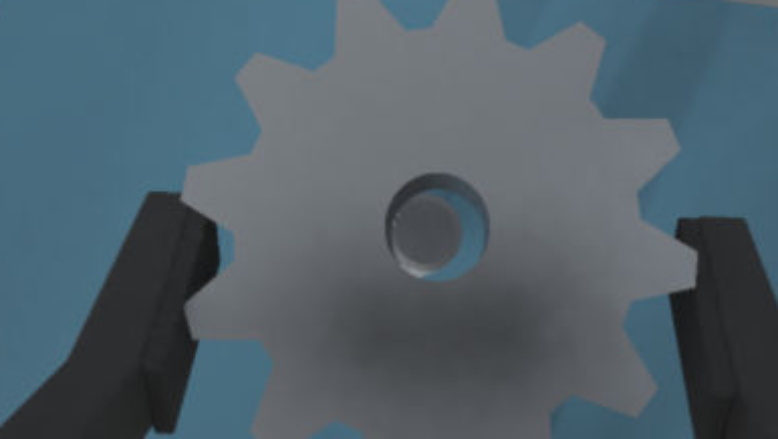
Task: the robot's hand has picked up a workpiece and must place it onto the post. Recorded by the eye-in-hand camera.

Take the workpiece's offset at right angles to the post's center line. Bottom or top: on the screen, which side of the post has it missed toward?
bottom

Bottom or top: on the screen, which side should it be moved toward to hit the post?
top

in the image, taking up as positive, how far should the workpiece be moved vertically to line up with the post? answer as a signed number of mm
+1.4 mm

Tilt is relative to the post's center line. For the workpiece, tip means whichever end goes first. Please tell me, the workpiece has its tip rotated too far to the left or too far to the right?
Too far to the right.

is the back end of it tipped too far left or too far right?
left
